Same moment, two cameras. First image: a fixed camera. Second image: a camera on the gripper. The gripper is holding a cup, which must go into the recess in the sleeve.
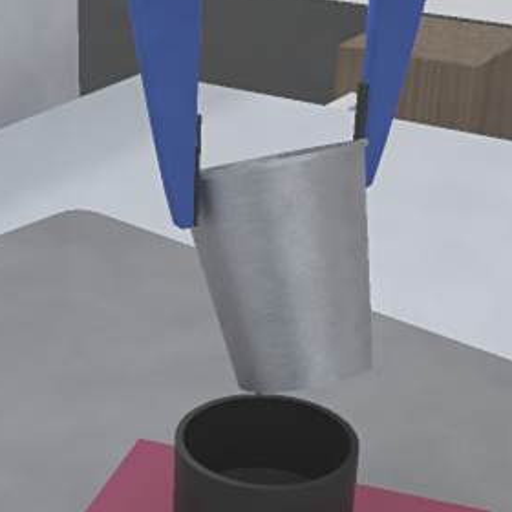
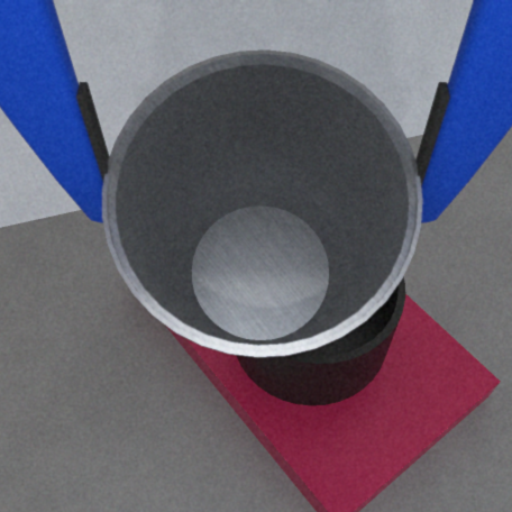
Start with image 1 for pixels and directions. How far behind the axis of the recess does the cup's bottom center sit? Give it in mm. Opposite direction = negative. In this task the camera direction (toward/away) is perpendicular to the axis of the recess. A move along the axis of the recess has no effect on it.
18.1
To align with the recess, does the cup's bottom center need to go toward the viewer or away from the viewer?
toward
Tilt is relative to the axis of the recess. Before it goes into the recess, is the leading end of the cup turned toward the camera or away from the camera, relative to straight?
toward
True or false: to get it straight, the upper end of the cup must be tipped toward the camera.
True
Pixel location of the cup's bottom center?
(305, 375)
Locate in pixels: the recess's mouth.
(266, 438)
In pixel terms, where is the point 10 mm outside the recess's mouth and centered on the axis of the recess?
(267, 414)
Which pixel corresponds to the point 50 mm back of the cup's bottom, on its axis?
(281, 239)
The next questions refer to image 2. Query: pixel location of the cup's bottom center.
(260, 272)
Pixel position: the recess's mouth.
(316, 283)
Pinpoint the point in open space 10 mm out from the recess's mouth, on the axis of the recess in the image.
(318, 268)
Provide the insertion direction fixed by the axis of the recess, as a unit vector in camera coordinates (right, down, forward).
[0.00, 0.53, 0.85]
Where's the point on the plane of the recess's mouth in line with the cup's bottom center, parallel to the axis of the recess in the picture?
(260, 298)
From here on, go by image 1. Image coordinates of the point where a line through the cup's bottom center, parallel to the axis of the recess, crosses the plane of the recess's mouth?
(302, 415)
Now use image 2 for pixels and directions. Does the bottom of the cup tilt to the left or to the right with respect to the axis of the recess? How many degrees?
left, 2°
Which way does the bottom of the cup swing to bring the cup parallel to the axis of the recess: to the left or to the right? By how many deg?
right, 2°
